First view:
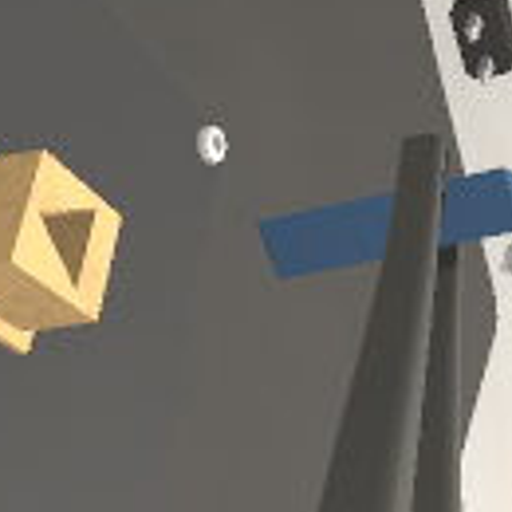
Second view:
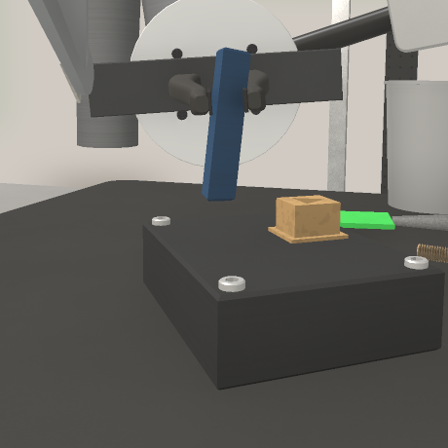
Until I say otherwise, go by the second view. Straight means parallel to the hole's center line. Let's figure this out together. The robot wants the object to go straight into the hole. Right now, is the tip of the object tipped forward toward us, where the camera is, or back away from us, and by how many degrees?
Forward toward us, 2.2 degrees.

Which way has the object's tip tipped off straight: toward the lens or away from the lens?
Toward the lens, by 2.2°.

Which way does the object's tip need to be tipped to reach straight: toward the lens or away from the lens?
Away from the lens, by 2.2°.

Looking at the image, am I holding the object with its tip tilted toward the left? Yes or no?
Yes

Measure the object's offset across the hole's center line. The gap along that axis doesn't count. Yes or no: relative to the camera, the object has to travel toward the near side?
No

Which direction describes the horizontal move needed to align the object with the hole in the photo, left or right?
Right
